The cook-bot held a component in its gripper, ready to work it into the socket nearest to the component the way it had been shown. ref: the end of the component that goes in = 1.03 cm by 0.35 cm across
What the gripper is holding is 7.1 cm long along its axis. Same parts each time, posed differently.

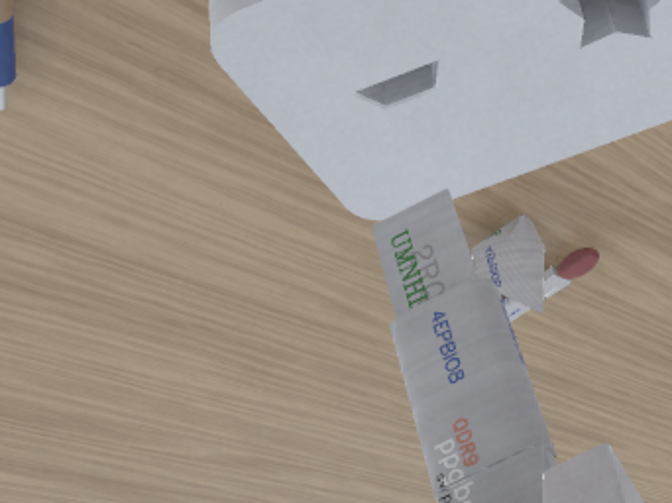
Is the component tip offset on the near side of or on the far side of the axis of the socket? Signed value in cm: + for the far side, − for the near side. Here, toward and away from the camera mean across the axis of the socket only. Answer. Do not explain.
-0.40

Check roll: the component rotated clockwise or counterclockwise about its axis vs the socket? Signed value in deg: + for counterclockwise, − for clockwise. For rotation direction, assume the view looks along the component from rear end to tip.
1
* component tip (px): [415, 213]
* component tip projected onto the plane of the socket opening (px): [393, 69]
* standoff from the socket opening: 2.37 cm

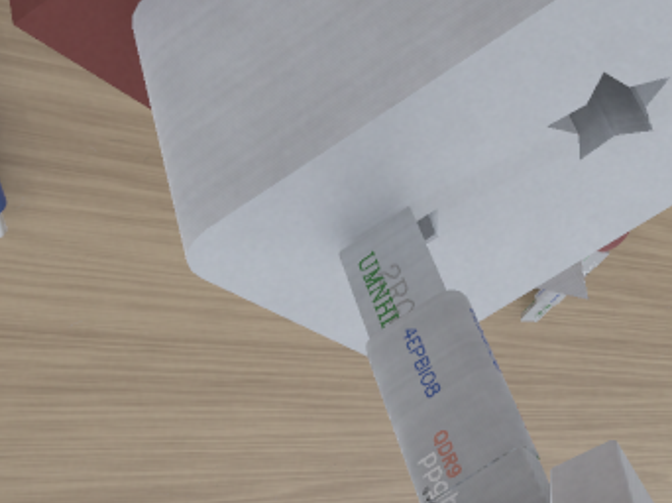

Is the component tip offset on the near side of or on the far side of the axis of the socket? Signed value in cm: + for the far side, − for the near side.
-0.48

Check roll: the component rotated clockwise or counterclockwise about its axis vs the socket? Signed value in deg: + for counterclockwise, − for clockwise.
-4
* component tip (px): [380, 235]
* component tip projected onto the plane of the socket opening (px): [379, 230]
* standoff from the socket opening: 0.07 cm

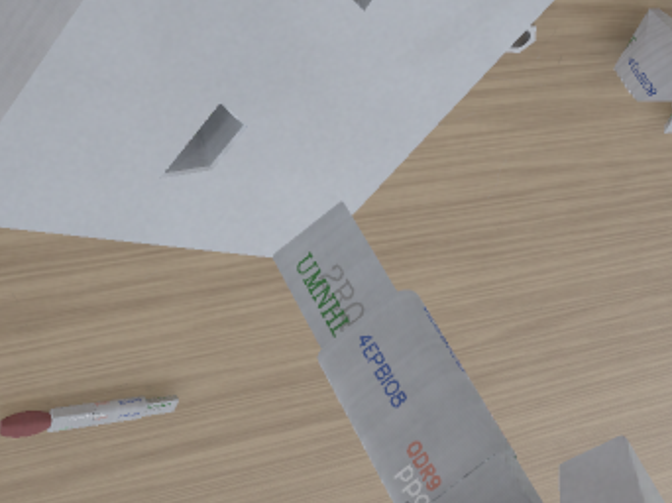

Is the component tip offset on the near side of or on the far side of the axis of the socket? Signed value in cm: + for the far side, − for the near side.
0.66

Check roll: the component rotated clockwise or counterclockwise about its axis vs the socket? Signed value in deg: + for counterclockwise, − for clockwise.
-23
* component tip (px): [314, 232]
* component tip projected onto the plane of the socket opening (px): [284, 155]
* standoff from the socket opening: 1.17 cm

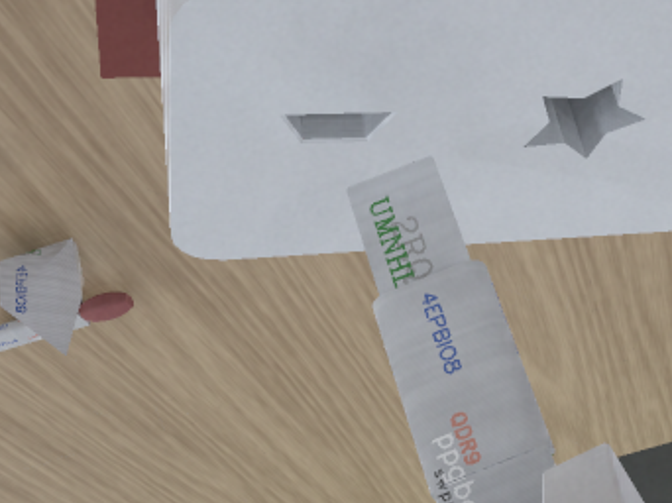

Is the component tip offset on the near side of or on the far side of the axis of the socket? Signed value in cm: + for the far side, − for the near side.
0.11

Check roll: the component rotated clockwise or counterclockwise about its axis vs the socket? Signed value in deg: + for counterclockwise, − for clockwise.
23
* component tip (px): [392, 178]
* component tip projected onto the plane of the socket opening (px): [382, 126]
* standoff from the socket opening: 0.74 cm
